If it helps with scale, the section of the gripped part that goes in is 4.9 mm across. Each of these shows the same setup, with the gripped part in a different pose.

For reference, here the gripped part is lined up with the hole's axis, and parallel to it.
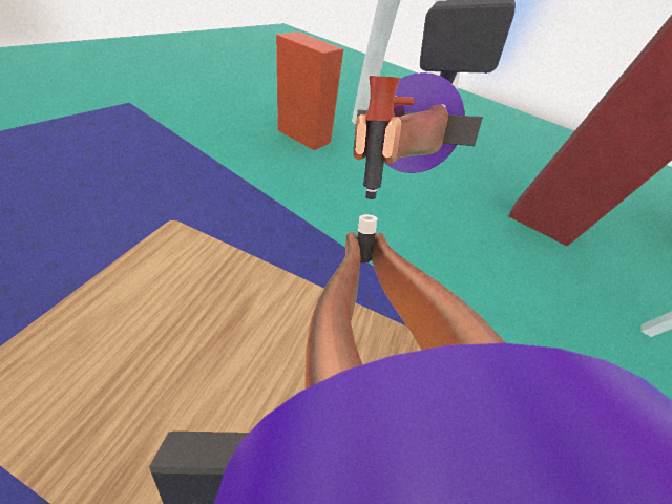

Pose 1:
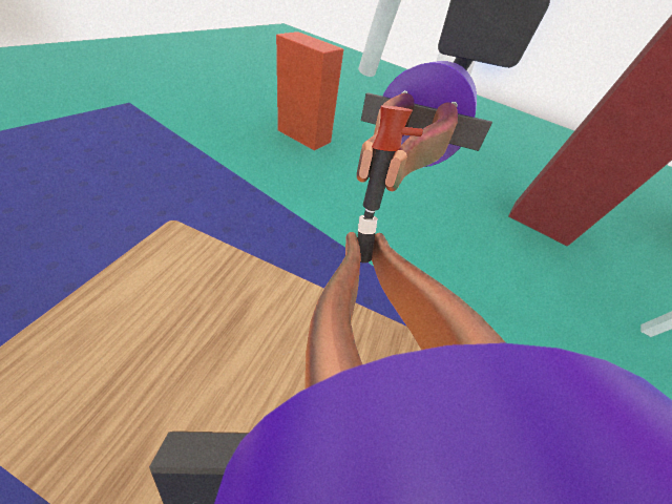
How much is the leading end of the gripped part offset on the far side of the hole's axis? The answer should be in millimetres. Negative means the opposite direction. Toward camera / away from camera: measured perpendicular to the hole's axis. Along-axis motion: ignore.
+0.1

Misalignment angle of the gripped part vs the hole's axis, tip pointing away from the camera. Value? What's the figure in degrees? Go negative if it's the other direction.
+10

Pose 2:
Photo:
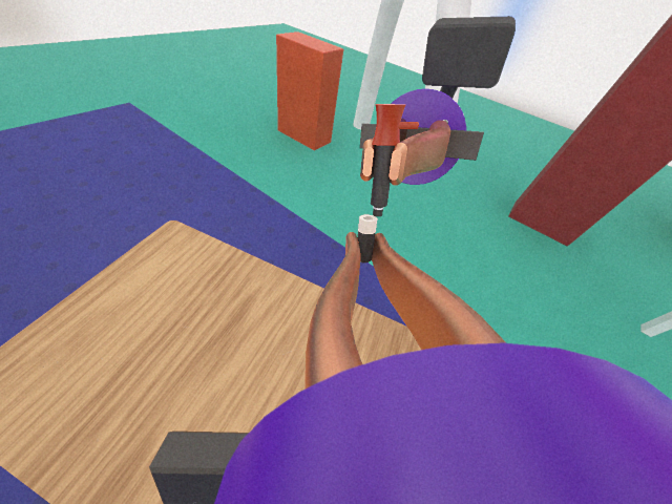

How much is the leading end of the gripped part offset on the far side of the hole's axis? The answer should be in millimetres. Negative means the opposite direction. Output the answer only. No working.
+2.8

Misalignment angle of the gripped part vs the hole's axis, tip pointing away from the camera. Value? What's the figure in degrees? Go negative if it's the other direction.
+3

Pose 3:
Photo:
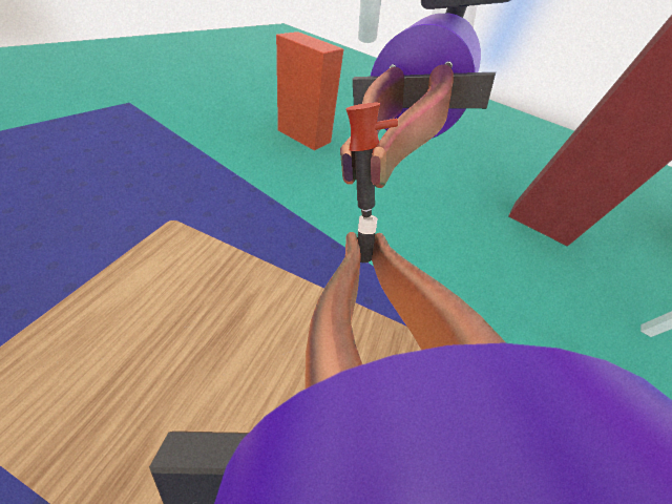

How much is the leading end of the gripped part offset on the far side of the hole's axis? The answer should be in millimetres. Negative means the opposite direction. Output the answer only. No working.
-1.5

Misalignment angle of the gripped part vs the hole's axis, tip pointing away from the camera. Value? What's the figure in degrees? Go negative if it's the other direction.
+16

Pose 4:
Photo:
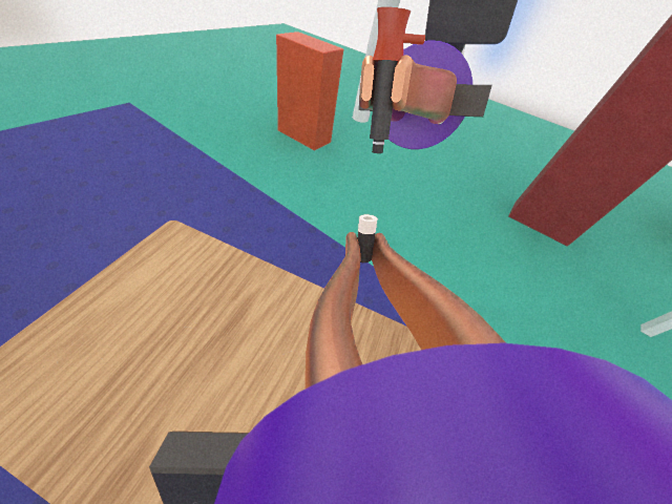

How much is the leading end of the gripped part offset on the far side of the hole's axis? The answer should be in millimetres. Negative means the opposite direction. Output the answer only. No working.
+1.3

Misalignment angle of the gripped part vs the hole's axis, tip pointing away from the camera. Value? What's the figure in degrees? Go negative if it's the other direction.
0
